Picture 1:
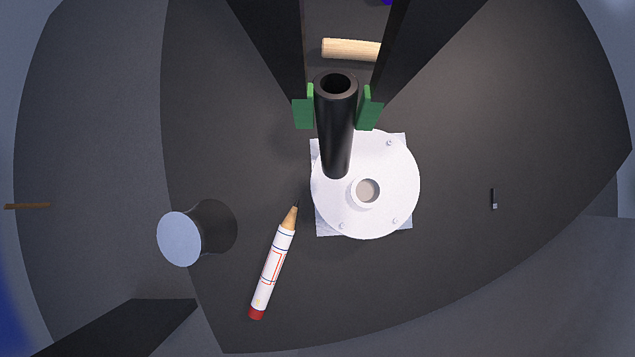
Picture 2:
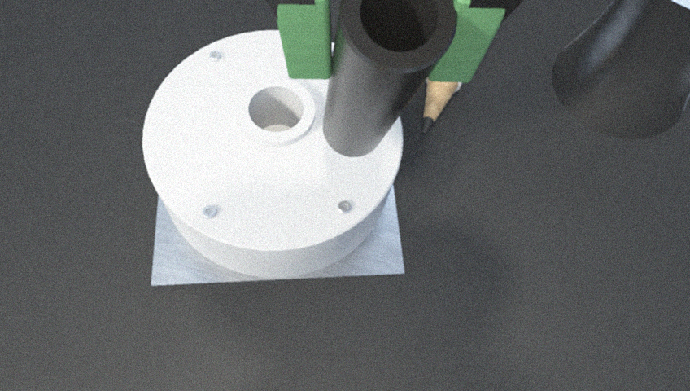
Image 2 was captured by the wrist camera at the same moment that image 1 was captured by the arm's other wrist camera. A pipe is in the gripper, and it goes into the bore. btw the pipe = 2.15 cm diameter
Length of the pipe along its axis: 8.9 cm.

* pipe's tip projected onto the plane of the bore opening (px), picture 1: (335, 168)
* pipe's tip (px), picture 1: (335, 166)
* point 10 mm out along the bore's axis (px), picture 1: (369, 191)
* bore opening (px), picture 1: (367, 190)
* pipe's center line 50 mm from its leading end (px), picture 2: (371, 81)
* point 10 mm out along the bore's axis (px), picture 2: (275, 93)

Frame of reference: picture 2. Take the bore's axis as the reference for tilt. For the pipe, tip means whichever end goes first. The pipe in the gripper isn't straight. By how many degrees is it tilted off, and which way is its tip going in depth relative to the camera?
20°, tip away from the camera

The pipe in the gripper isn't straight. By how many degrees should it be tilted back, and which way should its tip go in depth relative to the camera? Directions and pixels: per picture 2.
20°, tip toward the camera
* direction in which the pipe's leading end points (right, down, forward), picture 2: [-0.07, 0.10, 0.99]
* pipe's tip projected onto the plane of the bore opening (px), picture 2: (348, 154)
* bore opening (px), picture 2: (276, 108)
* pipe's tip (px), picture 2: (353, 126)
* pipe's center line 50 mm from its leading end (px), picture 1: (335, 130)

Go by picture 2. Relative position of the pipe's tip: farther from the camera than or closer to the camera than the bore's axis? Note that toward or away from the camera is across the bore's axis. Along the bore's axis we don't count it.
closer
